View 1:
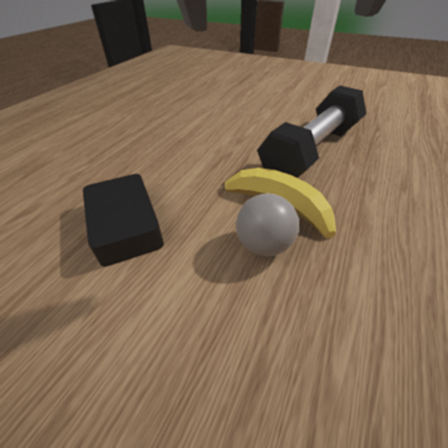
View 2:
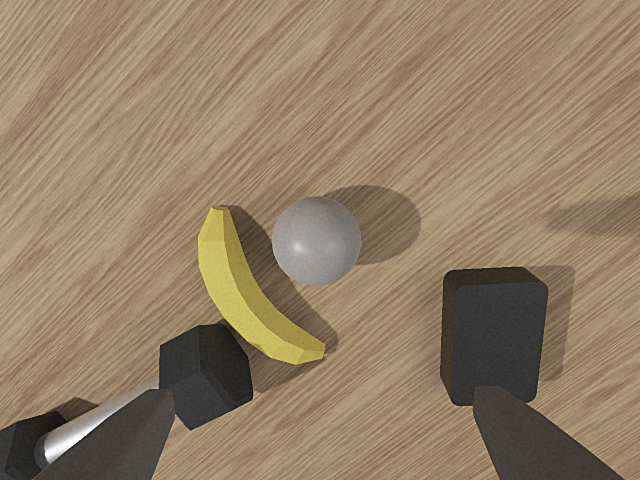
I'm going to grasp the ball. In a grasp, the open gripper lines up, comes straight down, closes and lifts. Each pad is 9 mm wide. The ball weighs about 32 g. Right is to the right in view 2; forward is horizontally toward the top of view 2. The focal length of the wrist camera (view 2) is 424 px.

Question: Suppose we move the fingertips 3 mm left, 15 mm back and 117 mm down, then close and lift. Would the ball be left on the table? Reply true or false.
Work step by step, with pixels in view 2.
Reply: Open fingertips: [243, 279] and [388, 277]
Their height above the table: 29 mm
Way in: clear.
The fingers overlap it by 13 mm from their tips.
They meet a corner or a slope.
That's too steep for friction to hold.
Answer: true
